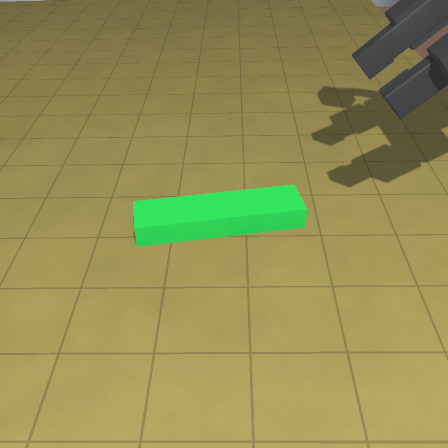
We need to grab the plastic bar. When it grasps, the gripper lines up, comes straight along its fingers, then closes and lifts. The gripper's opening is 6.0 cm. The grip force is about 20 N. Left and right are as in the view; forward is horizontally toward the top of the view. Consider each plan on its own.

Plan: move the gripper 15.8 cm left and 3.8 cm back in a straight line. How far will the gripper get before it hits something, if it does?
All the way

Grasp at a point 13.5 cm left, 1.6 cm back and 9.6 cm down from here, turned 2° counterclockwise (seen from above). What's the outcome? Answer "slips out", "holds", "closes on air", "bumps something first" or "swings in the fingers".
holds

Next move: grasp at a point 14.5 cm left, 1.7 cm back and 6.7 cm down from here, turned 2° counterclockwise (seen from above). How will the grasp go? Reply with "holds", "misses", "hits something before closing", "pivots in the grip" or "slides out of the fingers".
misses

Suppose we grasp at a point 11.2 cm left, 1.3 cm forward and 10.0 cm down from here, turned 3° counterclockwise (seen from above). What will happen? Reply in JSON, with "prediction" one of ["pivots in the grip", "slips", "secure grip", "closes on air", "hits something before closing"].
{"prediction": "hits something before closing"}

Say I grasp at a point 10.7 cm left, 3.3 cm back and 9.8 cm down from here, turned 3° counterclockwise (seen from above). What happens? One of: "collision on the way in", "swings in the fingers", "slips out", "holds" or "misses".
collision on the way in

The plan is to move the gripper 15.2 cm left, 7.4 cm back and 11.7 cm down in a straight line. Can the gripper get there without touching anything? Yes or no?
No
